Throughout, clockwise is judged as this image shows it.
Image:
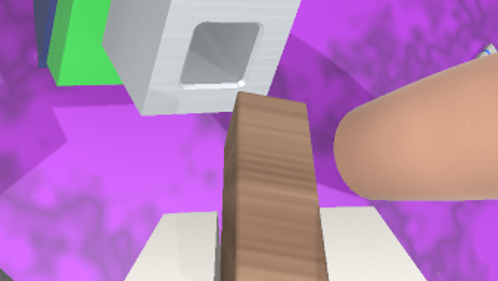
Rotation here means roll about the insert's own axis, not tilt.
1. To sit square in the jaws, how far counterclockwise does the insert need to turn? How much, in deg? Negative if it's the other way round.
15
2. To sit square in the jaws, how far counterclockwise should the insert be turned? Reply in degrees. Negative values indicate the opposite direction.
15
